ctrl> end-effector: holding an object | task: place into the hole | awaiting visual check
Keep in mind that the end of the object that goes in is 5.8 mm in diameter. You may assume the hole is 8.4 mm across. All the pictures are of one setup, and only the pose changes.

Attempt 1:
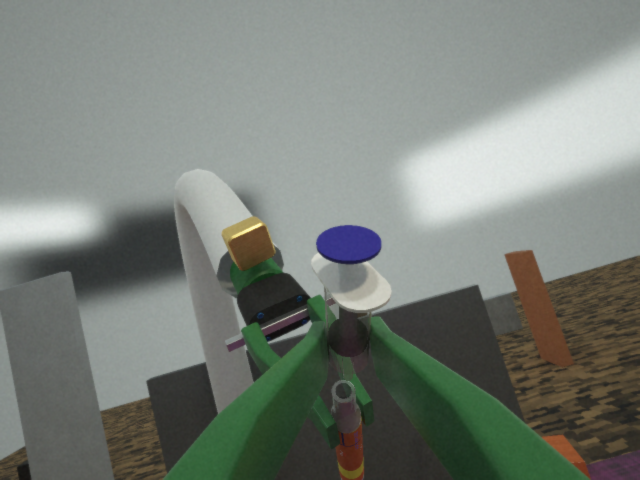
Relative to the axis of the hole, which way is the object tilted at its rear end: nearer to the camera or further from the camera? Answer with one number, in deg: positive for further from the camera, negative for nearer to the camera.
0
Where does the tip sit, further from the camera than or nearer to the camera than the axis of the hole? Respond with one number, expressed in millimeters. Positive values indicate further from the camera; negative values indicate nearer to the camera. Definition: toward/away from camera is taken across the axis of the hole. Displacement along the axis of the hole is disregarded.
3.0

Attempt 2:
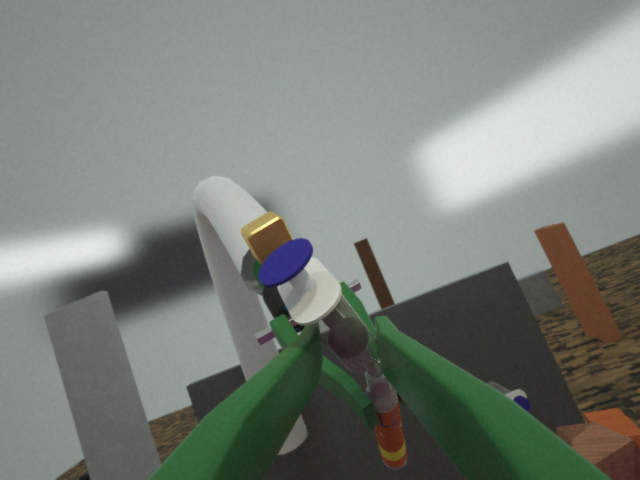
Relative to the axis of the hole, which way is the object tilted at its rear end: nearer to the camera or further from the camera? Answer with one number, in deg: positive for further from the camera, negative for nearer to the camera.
0
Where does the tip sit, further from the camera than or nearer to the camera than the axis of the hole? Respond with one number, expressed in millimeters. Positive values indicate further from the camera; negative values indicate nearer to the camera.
-1.7

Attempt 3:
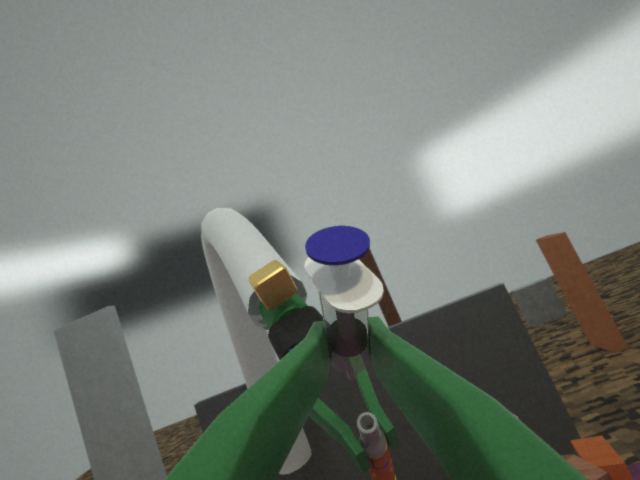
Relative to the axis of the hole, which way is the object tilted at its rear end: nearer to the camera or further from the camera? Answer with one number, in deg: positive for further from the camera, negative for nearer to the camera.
-2
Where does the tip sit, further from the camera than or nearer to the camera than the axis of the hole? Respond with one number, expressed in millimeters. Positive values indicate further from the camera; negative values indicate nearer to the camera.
-1.1

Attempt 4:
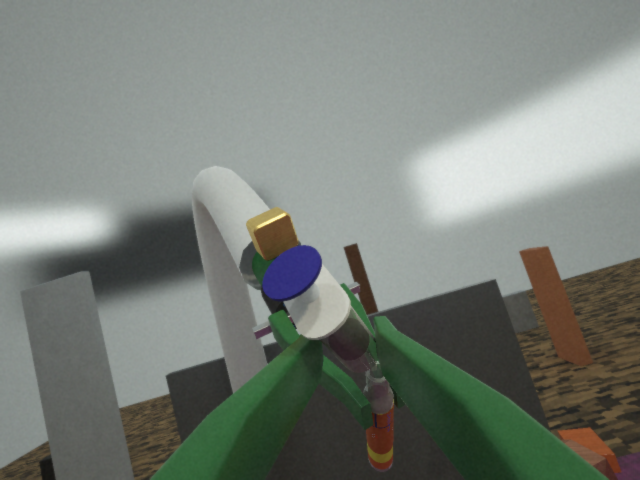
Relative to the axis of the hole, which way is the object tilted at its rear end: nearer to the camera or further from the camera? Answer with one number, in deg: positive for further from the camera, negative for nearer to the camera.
-11

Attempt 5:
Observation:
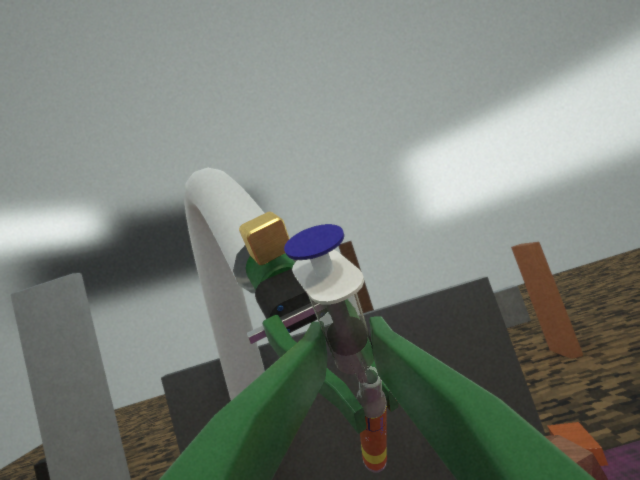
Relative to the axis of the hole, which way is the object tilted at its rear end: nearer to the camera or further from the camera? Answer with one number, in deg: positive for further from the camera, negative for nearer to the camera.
5
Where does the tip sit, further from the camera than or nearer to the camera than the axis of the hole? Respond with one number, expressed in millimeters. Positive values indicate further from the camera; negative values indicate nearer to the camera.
-6.2

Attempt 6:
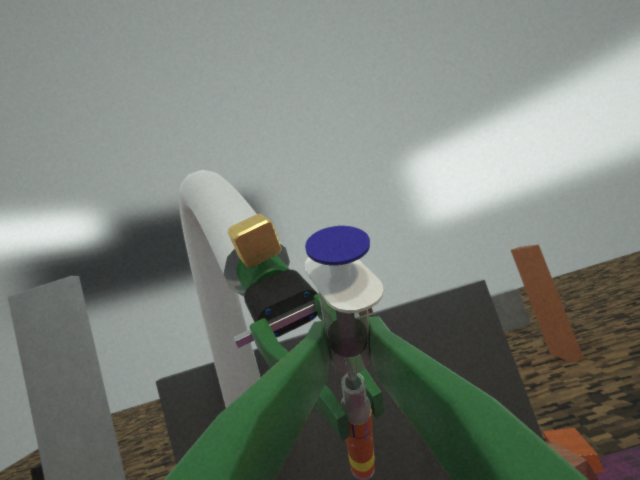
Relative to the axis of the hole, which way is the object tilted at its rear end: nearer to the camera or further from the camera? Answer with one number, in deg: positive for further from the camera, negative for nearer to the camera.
0
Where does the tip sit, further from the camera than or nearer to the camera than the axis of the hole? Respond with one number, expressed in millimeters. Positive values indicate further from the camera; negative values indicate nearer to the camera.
0.0

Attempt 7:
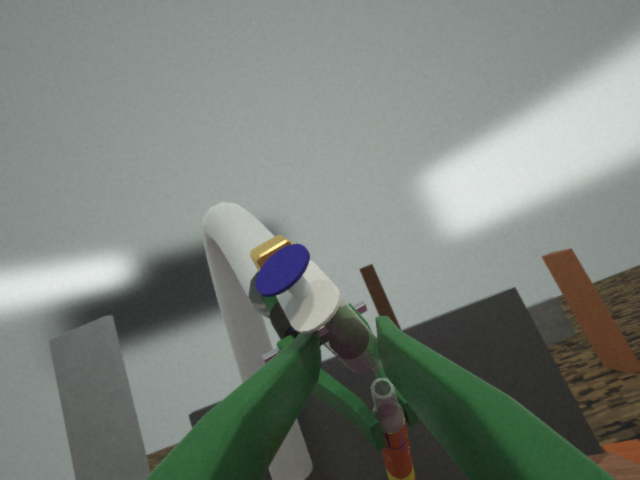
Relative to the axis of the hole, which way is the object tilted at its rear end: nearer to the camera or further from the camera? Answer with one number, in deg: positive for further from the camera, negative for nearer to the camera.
-9
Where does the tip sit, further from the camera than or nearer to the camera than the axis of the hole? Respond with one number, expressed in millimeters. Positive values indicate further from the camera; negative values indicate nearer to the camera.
2.7

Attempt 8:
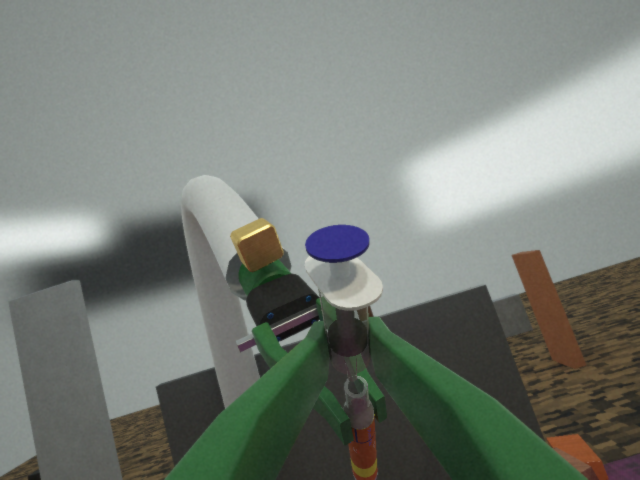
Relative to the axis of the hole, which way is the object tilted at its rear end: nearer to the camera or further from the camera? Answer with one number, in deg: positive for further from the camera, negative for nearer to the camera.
0
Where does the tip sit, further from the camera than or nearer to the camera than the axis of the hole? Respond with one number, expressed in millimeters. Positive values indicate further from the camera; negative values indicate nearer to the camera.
0.5
